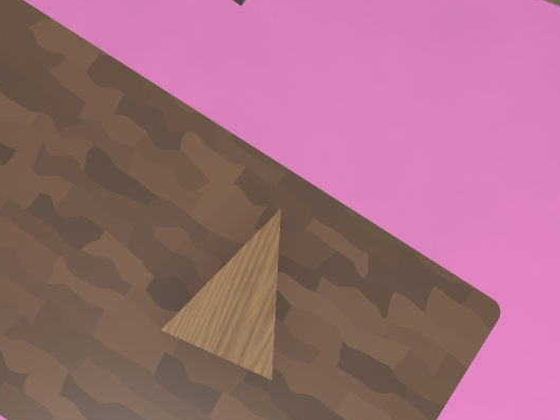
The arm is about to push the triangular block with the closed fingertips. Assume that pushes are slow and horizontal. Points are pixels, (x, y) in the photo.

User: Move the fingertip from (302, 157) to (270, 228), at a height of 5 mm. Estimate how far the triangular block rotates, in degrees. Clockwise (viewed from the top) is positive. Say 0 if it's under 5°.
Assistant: 0
